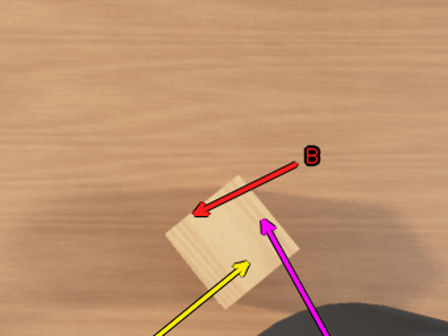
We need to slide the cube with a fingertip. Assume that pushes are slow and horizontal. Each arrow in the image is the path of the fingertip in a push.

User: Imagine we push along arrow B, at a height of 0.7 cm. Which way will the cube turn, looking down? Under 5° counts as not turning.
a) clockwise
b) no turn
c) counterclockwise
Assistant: c
